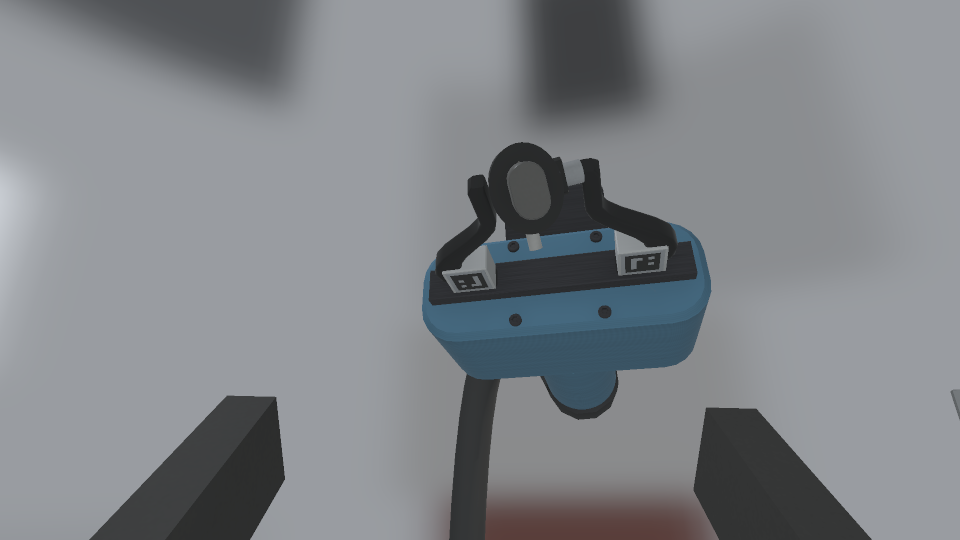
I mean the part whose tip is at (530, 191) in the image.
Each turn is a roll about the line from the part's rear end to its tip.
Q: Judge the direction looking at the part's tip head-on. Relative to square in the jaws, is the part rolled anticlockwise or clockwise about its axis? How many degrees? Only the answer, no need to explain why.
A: anticlockwise, 6°
